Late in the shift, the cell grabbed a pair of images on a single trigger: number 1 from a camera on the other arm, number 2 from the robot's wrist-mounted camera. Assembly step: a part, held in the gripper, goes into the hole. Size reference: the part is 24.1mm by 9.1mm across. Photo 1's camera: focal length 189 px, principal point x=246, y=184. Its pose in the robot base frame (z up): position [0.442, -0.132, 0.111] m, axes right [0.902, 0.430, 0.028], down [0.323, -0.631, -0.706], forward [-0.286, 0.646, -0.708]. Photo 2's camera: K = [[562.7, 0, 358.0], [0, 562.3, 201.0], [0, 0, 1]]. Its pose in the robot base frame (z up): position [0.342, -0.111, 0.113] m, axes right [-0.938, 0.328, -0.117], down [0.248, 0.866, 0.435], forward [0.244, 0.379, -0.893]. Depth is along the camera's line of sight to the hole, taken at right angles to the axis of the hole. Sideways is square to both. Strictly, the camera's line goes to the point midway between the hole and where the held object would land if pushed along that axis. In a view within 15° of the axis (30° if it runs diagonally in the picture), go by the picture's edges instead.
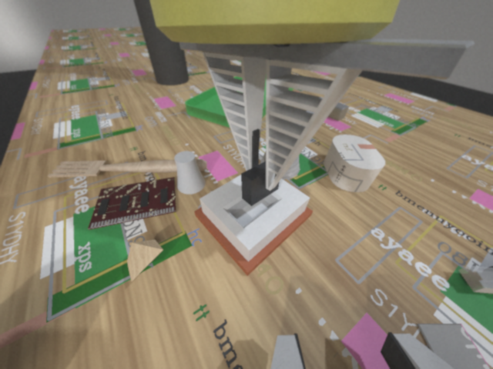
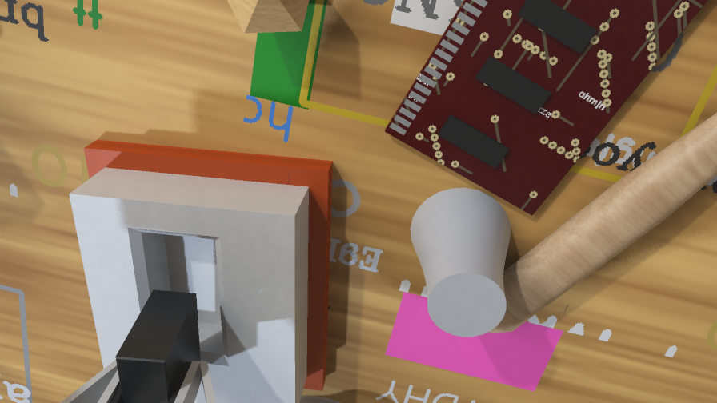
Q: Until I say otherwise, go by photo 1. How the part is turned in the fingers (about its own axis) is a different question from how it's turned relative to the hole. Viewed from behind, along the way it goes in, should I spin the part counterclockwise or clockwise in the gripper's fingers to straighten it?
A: counterclockwise

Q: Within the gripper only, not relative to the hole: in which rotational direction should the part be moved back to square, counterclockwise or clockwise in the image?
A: Counterclockwise

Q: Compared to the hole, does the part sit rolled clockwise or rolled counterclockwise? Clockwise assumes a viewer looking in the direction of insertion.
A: Clockwise

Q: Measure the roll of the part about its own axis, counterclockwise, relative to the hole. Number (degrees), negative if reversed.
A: -2

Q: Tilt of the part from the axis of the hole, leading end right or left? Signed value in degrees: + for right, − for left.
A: 3

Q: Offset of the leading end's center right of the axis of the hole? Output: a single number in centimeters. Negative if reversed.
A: 0.39

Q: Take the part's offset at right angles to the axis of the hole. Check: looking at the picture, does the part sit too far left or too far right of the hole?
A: Too far right

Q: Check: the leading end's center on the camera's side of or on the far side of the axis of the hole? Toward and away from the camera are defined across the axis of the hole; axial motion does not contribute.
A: Far side

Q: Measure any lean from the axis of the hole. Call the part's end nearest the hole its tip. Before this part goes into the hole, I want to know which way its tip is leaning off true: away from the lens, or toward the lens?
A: Toward the lens

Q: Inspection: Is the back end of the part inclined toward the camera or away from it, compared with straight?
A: The back end is inclined 5° away from the camera.
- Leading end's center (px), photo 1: x=260, y=194
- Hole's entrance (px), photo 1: x=253, y=202
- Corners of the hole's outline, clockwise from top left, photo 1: x=226, y=208, x=261, y=185, x=278, y=198, x=244, y=224
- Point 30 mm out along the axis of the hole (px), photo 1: x=256, y=167
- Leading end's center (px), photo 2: x=179, y=334
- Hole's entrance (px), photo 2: x=181, y=300
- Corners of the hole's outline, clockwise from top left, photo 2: x=137, y=236, x=211, y=244, x=220, y=359, x=153, y=351
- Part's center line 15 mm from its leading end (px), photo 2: x=156, y=385
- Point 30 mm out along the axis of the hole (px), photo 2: x=112, y=402
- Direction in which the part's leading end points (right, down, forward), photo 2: [0.02, -0.47, 0.88]
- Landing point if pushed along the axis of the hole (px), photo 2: x=185, y=324
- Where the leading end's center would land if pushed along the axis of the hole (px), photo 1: x=260, y=197

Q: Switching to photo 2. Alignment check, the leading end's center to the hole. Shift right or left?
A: Left

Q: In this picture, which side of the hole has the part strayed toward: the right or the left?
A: It has strayed toward the right.

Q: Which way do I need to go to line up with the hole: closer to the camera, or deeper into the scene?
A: Closer to the camera.

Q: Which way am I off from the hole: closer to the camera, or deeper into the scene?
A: Deeper into the scene.
